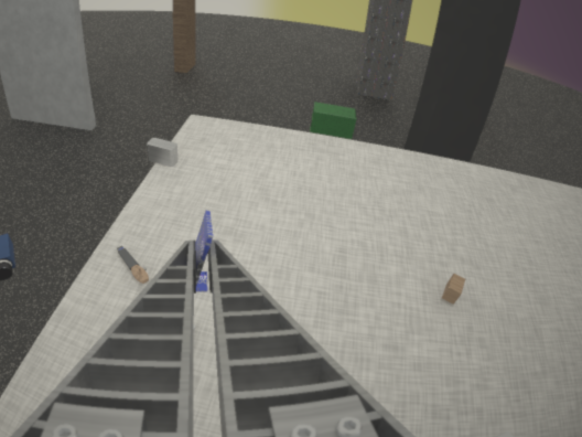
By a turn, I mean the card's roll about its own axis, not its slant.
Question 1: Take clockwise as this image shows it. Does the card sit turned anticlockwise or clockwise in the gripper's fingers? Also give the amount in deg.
clockwise, 18°
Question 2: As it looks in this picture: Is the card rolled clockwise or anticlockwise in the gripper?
clockwise
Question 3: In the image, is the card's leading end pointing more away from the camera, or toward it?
away
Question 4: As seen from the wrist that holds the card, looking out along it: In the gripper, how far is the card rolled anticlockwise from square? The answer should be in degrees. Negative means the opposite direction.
-18
